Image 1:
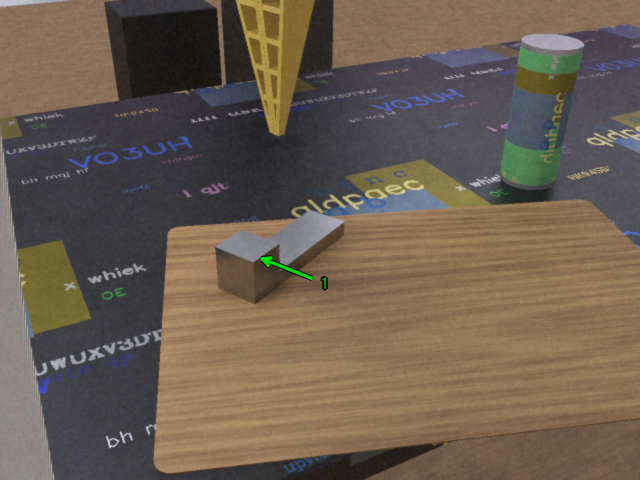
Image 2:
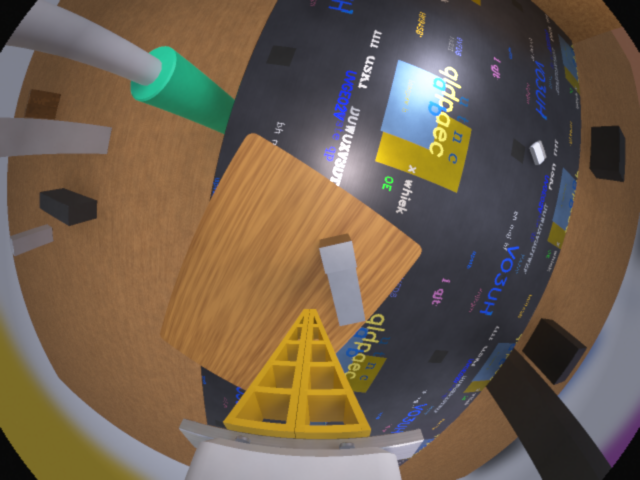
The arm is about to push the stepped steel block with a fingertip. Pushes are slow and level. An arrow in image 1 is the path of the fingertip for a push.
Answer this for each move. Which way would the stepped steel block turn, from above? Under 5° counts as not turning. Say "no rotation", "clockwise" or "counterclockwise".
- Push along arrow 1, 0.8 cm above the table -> clockwise
